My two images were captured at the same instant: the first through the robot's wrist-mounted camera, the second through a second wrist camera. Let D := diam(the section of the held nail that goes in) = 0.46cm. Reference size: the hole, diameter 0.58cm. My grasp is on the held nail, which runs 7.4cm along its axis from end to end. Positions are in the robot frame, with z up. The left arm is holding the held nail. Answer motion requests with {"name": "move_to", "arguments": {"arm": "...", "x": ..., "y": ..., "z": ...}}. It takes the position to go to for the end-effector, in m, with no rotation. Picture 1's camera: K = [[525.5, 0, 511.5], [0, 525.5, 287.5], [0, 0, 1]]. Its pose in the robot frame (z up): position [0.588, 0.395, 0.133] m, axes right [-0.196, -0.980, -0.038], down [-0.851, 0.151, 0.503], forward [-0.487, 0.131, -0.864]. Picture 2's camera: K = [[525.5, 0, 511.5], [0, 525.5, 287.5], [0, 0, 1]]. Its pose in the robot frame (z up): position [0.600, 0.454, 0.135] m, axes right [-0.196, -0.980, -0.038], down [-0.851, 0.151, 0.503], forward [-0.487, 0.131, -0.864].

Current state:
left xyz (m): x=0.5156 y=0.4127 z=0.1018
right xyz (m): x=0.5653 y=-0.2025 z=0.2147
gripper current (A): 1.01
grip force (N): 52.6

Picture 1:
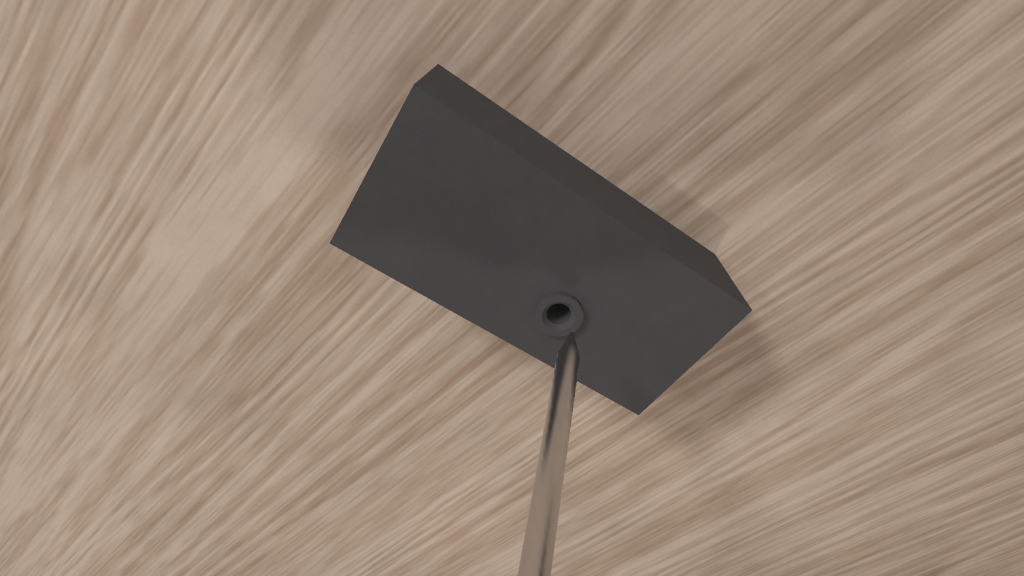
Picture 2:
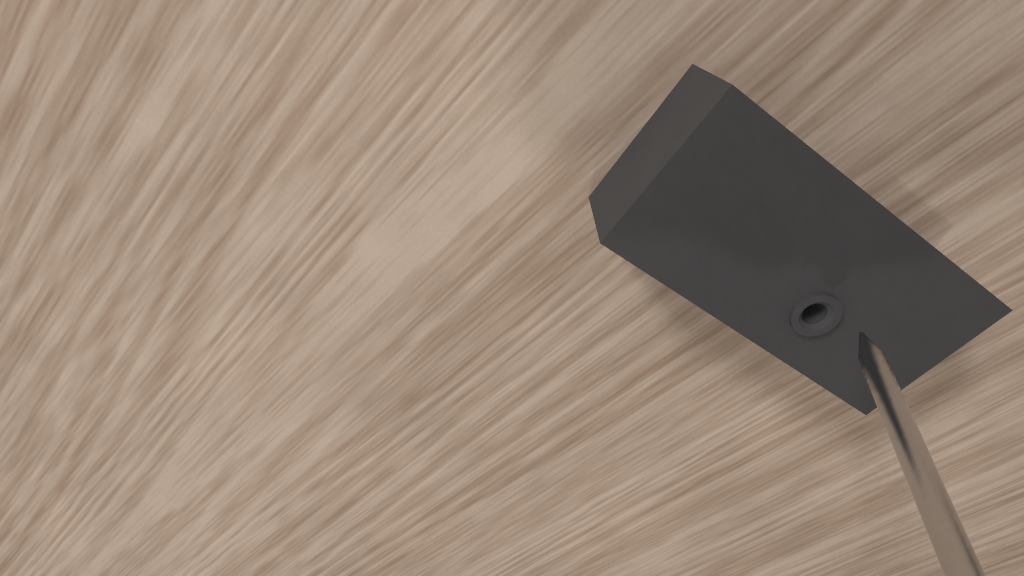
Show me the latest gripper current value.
1.01 A
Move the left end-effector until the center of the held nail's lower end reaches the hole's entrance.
{"name": "move_to", "arguments": {"arm": "left", "x": 0.5118, "y": 0.4156, "z": 0.0891}}
